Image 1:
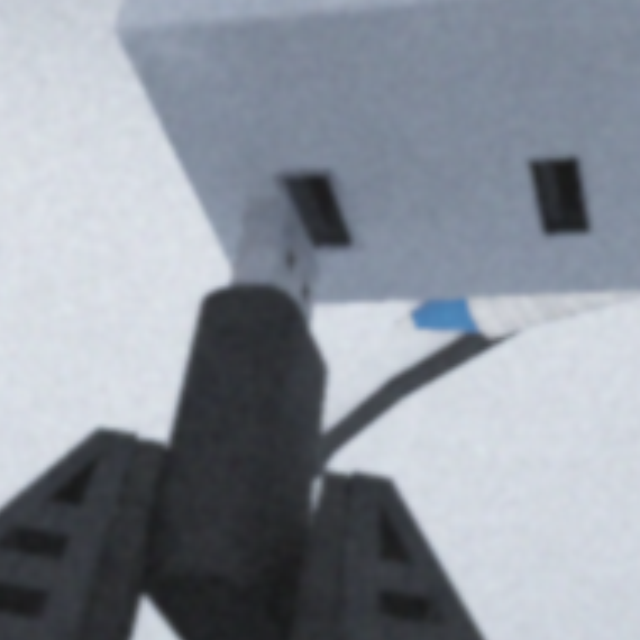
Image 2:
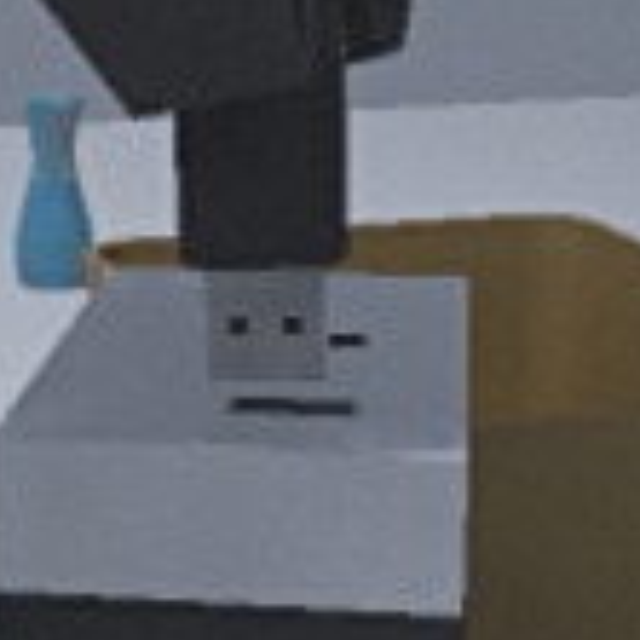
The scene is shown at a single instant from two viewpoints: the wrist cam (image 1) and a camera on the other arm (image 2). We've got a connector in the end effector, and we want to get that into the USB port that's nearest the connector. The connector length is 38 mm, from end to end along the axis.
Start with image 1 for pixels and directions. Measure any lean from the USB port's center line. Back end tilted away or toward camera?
toward
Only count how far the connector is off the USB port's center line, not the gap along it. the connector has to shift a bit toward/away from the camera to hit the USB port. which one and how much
away, 1 mm
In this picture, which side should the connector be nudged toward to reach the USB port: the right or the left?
It should be nudged toward the right.
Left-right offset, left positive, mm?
3 mm
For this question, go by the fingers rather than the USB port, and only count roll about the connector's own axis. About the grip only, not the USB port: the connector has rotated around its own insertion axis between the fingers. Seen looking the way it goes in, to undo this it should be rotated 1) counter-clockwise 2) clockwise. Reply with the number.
2
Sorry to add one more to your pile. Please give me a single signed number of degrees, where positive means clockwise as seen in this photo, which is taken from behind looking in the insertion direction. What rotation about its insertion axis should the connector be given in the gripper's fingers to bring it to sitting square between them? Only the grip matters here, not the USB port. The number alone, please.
23.2
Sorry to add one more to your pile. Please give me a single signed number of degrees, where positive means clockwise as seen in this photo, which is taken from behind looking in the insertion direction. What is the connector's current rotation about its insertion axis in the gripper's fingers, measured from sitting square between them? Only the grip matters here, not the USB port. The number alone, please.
-23.2
